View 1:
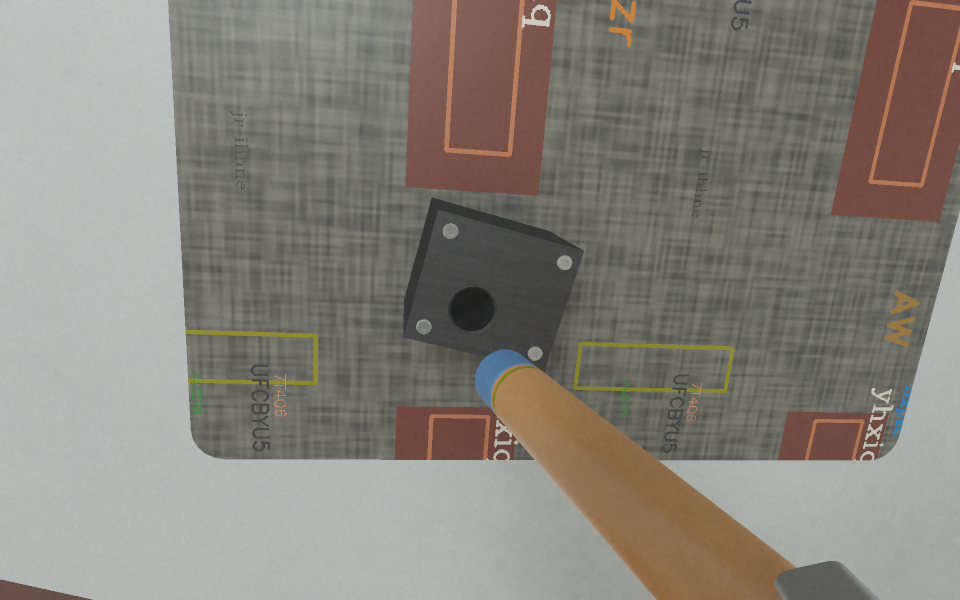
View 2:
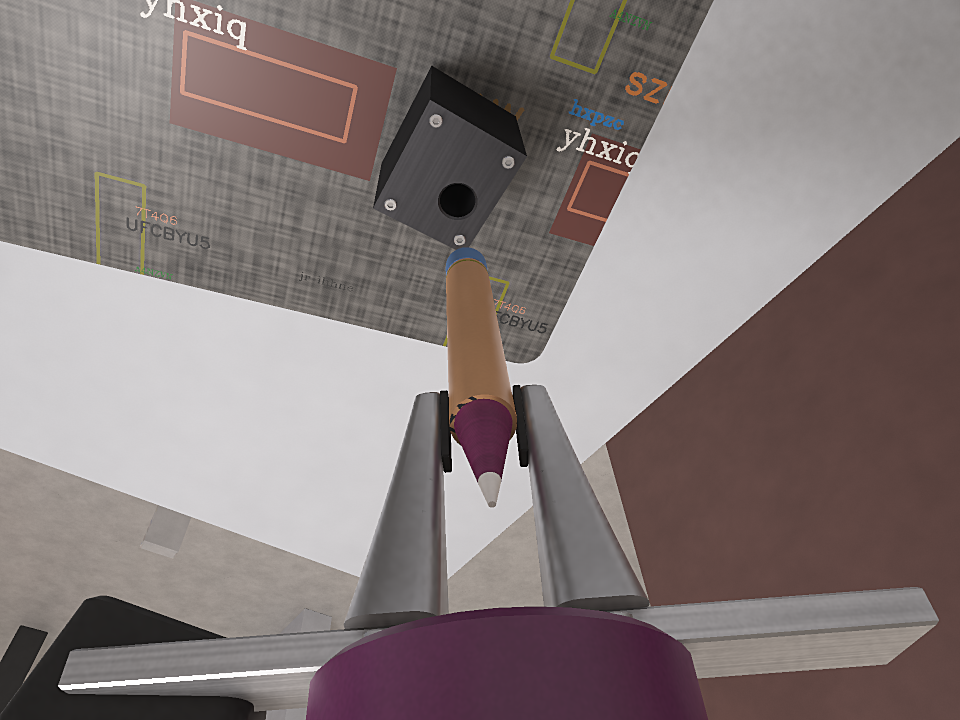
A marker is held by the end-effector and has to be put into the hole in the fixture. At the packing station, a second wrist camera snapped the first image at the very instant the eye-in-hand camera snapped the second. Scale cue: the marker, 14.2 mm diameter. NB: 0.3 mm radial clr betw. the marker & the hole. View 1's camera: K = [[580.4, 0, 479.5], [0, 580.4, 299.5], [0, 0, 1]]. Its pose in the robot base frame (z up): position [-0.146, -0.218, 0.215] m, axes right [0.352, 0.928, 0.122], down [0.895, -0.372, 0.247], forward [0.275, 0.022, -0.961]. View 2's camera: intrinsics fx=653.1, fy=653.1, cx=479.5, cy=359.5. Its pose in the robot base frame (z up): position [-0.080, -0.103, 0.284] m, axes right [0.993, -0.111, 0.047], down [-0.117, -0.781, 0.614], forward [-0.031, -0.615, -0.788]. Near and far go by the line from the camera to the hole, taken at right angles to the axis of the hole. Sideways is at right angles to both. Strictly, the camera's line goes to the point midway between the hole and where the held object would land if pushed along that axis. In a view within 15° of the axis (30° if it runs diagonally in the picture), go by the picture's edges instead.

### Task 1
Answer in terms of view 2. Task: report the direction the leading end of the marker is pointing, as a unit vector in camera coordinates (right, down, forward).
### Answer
[-0.05, -0.45, 0.89]
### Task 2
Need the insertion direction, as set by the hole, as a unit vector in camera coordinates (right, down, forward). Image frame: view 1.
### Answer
[-0.12, -0.25, 0.96]
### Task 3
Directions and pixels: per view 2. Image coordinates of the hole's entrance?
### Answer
(457, 201)
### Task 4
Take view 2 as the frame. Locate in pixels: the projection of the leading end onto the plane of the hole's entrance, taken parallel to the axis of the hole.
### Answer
(462, 200)
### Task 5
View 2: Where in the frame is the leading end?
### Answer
(466, 266)
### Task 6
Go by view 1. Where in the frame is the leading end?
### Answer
(501, 376)
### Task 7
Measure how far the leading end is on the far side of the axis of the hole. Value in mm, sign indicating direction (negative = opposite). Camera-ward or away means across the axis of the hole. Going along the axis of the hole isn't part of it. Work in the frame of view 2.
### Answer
-0.5
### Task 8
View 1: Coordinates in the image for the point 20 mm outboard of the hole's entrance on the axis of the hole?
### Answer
(480, 328)
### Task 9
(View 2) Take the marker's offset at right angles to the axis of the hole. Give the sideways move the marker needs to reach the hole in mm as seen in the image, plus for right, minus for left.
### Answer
-1.8 mm
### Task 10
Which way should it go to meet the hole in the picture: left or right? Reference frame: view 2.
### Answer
Left
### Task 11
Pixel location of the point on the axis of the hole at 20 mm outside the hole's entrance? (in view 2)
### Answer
(458, 223)
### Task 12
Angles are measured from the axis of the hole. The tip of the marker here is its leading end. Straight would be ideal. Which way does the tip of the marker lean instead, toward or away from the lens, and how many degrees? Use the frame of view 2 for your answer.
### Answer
Away from the lens, 11.0°
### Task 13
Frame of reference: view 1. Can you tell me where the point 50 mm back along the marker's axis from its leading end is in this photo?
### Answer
(605, 474)
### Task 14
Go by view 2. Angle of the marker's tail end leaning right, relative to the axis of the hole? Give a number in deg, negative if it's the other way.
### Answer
0.8
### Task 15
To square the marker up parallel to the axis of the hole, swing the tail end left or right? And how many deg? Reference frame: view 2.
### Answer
left, 0.8 degrees
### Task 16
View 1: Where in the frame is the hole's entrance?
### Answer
(472, 310)
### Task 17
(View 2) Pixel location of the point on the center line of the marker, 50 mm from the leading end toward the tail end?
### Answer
(472, 323)
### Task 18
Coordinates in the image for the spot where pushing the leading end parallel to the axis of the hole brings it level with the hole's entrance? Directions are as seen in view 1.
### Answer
(475, 315)
